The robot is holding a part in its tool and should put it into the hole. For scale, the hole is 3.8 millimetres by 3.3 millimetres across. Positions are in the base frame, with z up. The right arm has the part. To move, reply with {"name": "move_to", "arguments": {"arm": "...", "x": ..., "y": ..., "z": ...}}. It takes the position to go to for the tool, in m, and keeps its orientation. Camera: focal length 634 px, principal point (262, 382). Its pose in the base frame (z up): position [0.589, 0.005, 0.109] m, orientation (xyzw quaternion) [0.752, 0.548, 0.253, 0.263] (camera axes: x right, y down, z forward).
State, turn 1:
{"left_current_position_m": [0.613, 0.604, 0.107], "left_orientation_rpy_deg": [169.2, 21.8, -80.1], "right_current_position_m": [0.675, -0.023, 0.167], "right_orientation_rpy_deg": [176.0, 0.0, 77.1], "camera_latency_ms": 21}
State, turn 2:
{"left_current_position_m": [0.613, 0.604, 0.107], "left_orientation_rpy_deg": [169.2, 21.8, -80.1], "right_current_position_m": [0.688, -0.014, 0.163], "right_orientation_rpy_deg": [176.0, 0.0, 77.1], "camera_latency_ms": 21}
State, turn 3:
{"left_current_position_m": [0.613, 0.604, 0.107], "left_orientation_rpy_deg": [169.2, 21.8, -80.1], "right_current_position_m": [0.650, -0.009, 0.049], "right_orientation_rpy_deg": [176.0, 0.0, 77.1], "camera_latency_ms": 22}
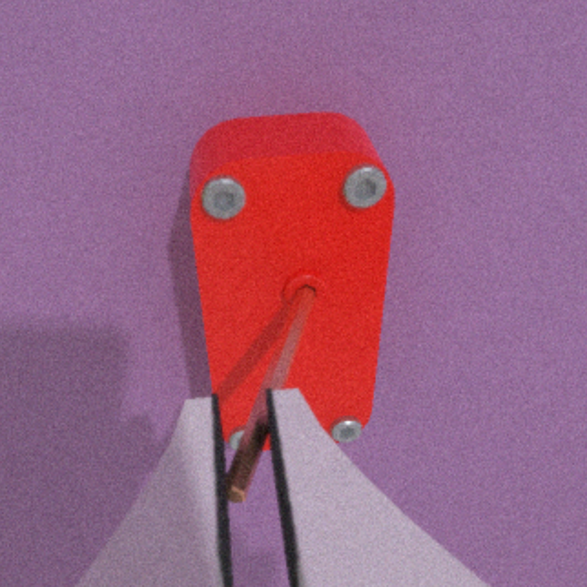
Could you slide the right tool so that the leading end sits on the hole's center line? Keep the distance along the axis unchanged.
{"name": "move_to", "arguments": {"arm": "right", "x": 0.650, "y": -0.009, "z": 0.049}}

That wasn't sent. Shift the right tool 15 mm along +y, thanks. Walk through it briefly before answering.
Now at [0.650, -0.009, 0.049]
Move by [0.000, 0.015, 0.000]
x: 0.650 + 0.000 = 0.650
y: -0.009 + 0.015 = 0.006
z: 0.049 + 0.000 = 0.049
Answer: {"name": "move_to", "arguments": {"arm": "right", "x": 0.650, "y": 0.006, "z": 0.049}}
